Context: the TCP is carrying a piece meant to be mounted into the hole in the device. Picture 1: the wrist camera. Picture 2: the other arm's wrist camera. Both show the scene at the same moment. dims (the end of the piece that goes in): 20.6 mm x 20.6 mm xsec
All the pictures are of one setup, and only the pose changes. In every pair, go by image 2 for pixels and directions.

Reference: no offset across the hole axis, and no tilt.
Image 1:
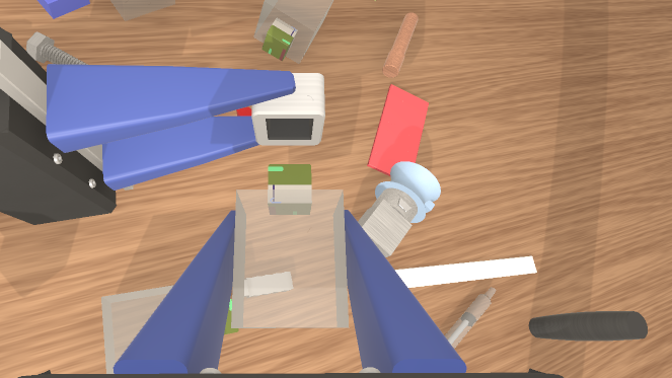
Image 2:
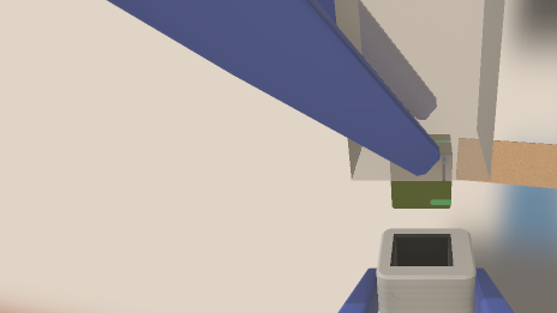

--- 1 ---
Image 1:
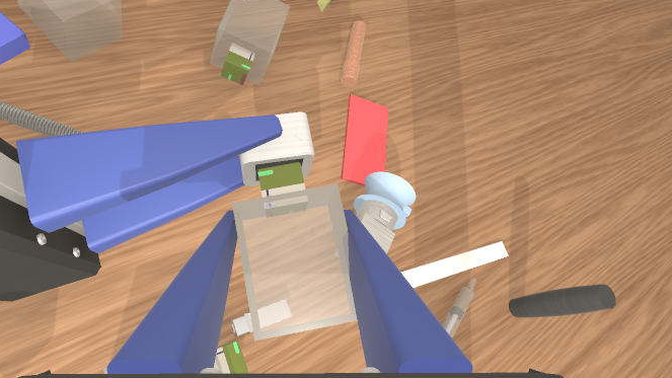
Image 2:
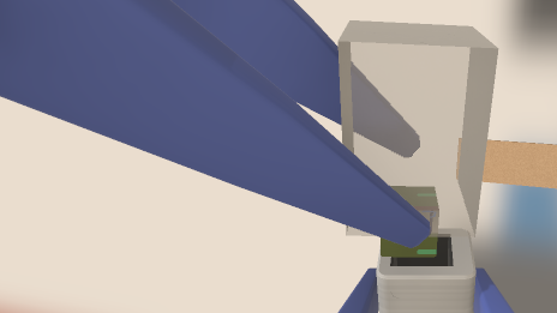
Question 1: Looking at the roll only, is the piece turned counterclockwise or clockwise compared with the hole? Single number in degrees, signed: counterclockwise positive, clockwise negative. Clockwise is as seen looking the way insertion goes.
4
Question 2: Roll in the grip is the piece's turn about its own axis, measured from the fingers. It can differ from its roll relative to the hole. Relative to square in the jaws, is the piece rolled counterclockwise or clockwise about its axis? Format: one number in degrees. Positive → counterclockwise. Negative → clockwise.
-1
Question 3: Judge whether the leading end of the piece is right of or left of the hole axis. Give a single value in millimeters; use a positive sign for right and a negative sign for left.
-5.7
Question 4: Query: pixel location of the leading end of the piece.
(407, 243)

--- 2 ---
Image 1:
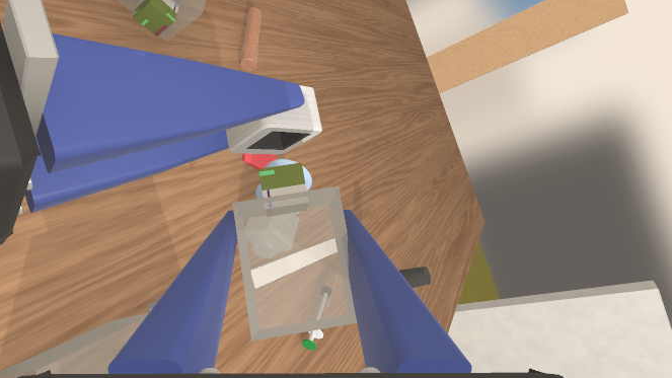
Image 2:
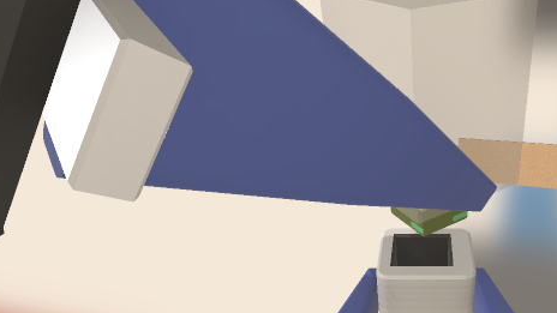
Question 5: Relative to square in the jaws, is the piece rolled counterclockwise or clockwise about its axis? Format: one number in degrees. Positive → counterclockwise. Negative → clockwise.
0
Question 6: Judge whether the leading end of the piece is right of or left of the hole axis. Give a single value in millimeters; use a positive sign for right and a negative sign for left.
2.7
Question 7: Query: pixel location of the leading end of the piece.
(429, 216)

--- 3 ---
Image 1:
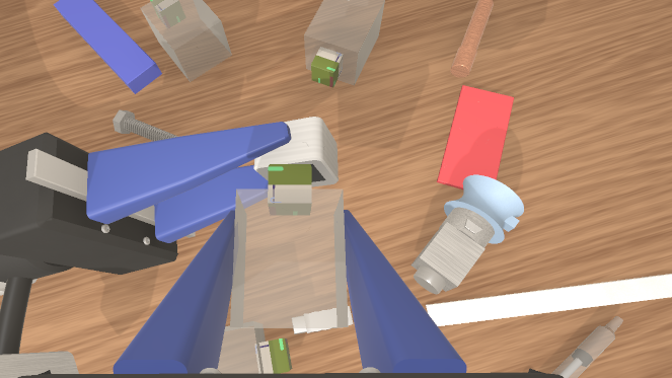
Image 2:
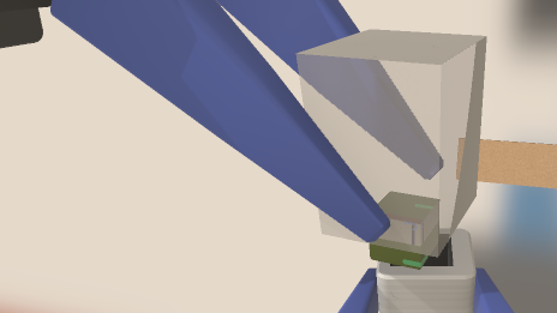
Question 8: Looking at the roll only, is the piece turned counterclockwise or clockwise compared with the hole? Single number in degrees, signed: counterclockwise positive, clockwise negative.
-20
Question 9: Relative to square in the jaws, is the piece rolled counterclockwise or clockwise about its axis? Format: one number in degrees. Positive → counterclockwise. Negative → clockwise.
0
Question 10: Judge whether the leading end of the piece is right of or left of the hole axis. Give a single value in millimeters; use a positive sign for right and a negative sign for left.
-6.5
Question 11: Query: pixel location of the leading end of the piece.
(405, 251)

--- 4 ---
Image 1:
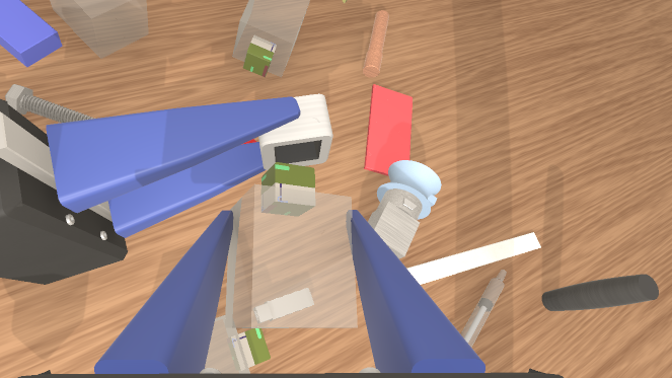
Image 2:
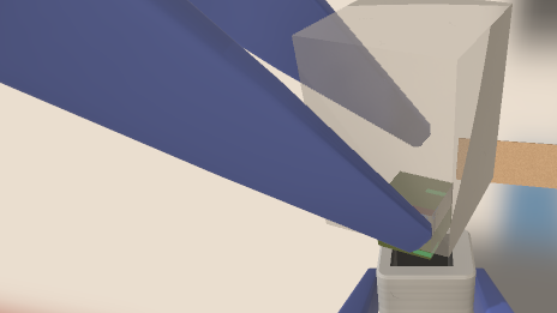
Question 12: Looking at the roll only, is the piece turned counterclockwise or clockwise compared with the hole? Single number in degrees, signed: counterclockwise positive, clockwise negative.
-22
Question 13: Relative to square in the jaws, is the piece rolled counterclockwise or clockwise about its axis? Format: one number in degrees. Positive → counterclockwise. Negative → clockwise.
-22
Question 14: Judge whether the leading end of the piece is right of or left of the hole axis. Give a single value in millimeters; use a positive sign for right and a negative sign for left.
-2.4
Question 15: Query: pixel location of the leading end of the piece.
(415, 236)
